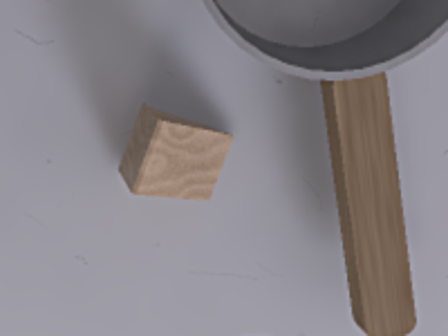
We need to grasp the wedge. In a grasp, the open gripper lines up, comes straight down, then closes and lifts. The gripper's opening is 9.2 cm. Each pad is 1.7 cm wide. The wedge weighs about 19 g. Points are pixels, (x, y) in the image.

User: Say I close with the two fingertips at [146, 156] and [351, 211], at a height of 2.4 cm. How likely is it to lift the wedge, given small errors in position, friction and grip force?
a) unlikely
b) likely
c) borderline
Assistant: a
